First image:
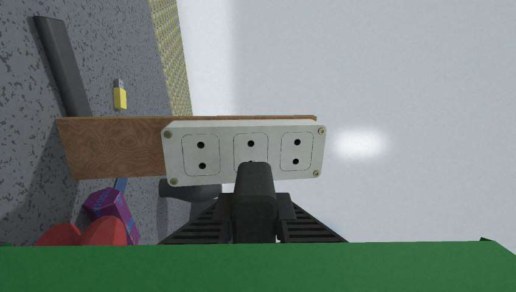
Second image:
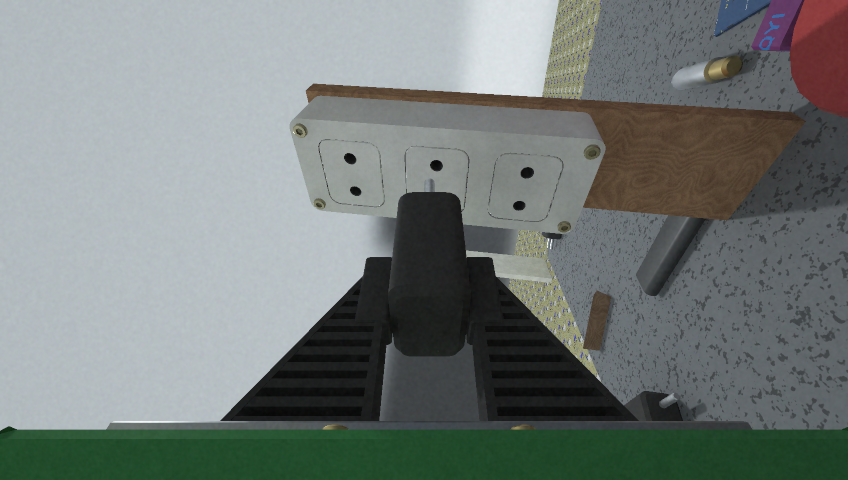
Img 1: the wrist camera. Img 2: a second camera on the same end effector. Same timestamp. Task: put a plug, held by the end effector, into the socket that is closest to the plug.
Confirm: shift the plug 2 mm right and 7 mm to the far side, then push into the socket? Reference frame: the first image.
No. That move goes the wrong way. Tilt the plug's back end 7.6° right and 2.3° to the far side, pivoting on its tip. Shift the plug 2 mm right and 7 mm to the near side. Then guide it straight in.
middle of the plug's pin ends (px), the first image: [254, 173]
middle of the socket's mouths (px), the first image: [250, 153]
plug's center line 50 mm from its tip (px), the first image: [254, 213]
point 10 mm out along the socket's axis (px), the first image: [252, 158]
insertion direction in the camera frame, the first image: [-0.17, -0.33, 0.93]
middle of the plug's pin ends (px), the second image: [429, 201]
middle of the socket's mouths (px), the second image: [436, 182]
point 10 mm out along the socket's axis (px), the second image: [433, 194]
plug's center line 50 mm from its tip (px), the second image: [429, 294]
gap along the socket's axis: 25 mm
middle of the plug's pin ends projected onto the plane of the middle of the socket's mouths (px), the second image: [436, 170]
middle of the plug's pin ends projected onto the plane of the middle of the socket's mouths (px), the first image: [250, 161]

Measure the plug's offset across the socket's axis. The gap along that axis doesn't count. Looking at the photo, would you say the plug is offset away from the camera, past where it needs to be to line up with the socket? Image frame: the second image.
No

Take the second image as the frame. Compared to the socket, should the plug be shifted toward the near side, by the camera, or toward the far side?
Toward the far side, 7 mm.

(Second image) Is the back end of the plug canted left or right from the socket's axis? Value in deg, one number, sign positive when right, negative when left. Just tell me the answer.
+7.8
